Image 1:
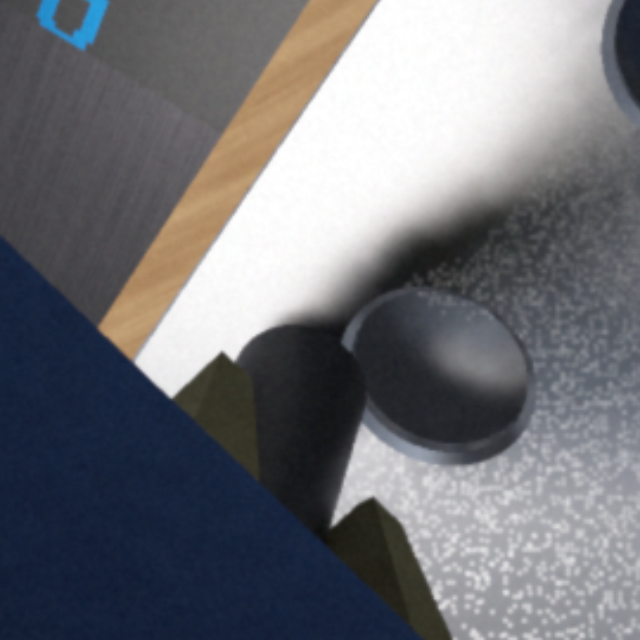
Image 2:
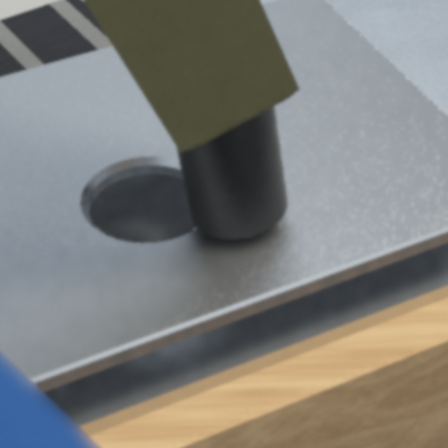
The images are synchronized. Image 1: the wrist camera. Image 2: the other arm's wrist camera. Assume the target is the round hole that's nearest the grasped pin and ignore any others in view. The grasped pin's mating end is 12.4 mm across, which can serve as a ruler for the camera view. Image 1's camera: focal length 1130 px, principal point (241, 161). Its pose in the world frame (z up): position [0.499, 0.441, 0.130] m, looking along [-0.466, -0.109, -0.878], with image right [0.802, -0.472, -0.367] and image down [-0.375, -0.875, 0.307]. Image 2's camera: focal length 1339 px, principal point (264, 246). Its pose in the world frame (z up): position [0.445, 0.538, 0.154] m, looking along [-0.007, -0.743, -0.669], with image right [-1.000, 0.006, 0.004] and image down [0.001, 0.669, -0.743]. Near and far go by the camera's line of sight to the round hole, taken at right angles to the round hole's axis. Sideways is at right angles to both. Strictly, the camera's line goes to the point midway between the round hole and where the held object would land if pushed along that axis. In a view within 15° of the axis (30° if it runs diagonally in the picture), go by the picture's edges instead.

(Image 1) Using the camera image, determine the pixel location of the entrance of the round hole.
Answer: (434, 378)
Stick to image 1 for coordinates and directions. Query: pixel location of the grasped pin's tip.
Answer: (300, 383)
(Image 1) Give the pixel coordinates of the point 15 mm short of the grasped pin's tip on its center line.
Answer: (262, 474)
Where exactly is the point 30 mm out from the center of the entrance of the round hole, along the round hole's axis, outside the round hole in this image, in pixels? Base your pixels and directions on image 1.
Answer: (333, 601)
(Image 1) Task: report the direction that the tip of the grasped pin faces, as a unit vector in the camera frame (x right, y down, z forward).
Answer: [0.25, -0.30, 0.92]
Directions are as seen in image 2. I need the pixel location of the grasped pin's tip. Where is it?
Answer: (239, 212)
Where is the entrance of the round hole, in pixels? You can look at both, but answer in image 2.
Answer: (148, 198)
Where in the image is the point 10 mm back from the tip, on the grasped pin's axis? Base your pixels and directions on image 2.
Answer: (228, 147)
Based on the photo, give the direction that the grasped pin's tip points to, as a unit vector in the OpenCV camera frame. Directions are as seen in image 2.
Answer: [0.12, 0.77, 0.63]
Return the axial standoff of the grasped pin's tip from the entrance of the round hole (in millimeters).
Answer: 0.8 mm
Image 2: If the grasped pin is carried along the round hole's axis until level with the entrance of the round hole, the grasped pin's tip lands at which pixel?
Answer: (239, 217)
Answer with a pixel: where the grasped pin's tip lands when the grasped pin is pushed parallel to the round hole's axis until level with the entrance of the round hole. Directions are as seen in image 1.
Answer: (303, 378)
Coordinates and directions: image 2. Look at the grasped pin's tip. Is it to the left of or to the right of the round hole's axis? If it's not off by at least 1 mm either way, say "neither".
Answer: Right
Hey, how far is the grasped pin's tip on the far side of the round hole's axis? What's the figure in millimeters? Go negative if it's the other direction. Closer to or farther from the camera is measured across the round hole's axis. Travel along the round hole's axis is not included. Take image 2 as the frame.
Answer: -4.5
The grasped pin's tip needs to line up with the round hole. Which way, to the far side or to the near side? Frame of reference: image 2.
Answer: Far side
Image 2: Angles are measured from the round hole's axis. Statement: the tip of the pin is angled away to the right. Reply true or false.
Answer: true
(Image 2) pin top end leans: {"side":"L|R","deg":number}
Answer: {"side":"L","deg":6.9}
